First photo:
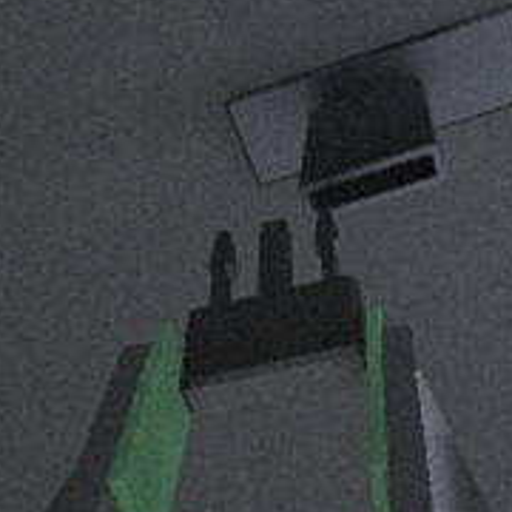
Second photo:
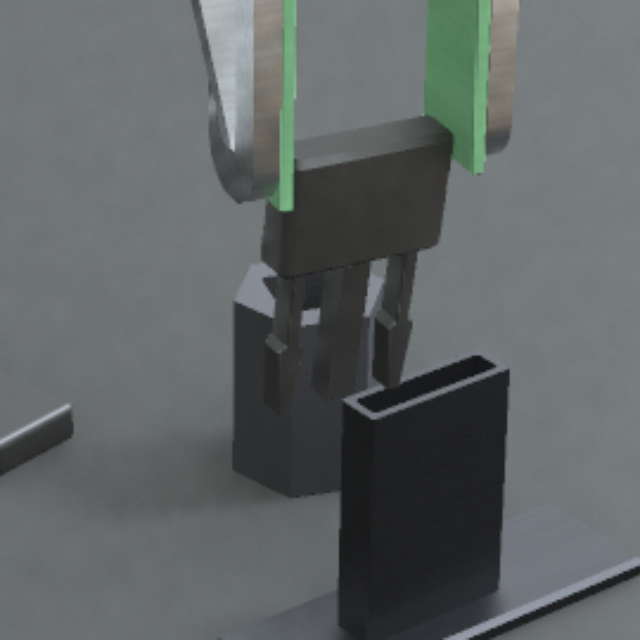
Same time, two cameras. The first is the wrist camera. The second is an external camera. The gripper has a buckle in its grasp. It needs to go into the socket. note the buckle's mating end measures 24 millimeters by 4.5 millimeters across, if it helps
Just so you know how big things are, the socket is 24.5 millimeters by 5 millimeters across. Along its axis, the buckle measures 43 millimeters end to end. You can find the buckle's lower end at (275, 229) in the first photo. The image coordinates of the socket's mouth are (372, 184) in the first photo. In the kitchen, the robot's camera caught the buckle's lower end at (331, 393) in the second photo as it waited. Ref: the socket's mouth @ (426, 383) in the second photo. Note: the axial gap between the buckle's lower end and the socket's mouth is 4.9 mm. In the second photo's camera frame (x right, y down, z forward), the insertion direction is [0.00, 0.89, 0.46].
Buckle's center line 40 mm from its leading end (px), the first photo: (275, 372)
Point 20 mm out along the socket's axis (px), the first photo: (374, 235)
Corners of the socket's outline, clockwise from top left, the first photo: (306, 192), (431, 152), (439, 175), (315, 214)
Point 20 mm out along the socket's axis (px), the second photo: (431, 267)
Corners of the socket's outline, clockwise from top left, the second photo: (353, 400), (477, 353), (498, 366), (374, 413)
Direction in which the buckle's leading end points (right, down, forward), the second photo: [-0.09, 0.86, 0.50]
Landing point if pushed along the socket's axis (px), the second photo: (330, 422)
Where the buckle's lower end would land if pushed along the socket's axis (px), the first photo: (278, 216)
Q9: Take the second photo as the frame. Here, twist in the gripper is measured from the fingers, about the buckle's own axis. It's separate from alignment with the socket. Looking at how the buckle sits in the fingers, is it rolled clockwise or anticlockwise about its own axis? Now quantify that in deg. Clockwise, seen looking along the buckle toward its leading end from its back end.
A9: Anticlockwise, 6.8°
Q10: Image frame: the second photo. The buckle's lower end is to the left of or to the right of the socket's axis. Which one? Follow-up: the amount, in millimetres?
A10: Left, 14.3 mm
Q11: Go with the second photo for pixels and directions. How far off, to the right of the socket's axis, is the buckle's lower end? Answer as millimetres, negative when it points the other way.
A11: -14.3
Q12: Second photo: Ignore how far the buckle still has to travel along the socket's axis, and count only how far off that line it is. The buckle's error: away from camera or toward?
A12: Toward the camera.
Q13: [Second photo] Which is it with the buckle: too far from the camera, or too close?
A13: Too close to the camera, 12.7 mm.
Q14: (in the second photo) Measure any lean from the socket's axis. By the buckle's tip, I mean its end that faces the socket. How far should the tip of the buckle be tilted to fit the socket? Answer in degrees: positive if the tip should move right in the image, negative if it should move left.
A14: +5.3°
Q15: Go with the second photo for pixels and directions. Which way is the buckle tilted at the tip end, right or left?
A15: Left
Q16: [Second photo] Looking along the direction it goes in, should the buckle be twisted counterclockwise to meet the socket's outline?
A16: Yes.
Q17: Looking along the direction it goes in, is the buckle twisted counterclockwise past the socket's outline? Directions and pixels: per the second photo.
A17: No.
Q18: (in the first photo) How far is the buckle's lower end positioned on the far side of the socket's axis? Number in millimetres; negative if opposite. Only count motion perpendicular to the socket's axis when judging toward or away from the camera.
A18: 8.3
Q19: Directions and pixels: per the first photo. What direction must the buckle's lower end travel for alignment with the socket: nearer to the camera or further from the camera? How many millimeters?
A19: Nearer, 8.3 mm
